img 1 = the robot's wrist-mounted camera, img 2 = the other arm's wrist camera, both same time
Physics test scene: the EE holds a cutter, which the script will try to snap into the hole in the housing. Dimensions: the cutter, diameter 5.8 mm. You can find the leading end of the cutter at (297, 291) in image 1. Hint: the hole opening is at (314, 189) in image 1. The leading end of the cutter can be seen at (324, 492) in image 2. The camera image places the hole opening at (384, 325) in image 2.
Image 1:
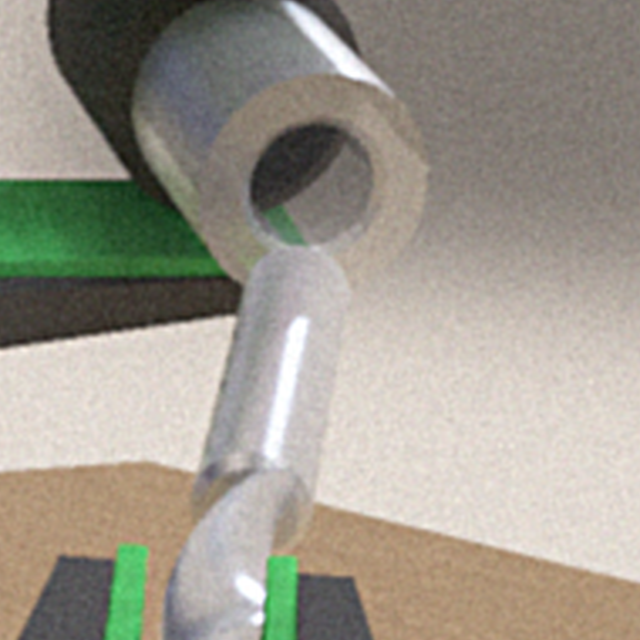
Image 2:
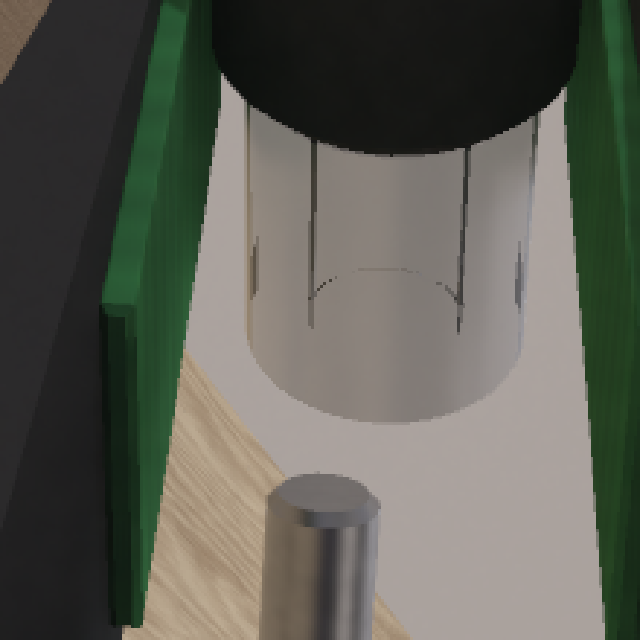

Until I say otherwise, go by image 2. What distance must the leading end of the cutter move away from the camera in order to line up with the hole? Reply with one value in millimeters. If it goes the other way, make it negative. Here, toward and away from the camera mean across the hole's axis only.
3
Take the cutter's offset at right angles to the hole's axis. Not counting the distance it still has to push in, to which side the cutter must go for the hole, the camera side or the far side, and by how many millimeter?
To the far side, 3 mm.
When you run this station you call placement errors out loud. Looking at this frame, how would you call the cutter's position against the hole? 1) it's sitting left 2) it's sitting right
1
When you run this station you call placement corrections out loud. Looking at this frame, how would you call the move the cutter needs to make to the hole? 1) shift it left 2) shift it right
2
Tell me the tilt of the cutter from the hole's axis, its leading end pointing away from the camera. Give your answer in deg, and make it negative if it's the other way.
21
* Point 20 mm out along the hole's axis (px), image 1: (425, 323)
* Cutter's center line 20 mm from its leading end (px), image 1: (263, 450)
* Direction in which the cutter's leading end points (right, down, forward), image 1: [0.13, -0.49, 0.86]
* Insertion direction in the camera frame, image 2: [0.01, -0.85, -0.53]
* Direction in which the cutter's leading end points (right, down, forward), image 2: [0.06, -0.98, -0.19]
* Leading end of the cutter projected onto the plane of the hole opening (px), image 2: (326, 367)
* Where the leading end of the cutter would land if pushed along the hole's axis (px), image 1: (256, 236)
